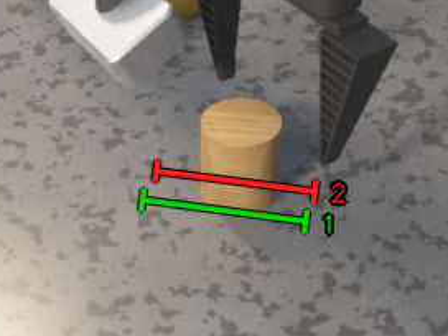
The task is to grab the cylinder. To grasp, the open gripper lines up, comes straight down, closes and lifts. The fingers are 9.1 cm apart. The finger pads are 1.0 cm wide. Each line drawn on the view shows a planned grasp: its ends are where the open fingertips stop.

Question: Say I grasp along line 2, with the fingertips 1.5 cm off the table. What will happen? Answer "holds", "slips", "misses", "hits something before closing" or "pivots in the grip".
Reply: holds
